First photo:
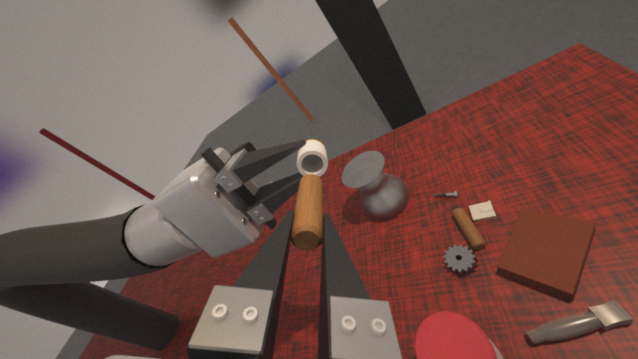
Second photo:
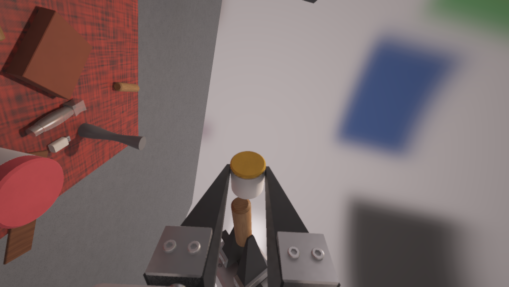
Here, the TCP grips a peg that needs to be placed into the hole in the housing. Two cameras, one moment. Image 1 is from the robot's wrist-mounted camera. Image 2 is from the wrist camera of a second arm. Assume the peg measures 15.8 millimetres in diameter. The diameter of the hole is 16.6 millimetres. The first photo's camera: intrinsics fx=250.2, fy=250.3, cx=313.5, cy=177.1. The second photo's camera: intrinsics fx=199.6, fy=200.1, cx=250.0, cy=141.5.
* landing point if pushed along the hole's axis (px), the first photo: (311, 171)
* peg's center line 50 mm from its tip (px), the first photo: (307, 226)
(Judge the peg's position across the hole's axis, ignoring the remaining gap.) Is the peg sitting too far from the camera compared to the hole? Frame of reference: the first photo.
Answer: Yes
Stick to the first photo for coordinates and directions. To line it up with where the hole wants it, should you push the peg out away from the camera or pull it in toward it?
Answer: Pull in
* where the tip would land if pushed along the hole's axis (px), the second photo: (240, 190)
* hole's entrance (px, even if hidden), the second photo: (247, 185)
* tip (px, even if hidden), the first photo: (311, 183)
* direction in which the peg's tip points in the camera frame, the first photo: [0.03, -0.43, 0.90]
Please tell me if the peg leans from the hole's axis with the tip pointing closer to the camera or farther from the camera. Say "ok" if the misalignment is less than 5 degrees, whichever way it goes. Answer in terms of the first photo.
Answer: ok
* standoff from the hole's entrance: 0.0175 m
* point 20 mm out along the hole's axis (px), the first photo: (312, 177)
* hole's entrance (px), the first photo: (312, 164)
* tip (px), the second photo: (240, 203)
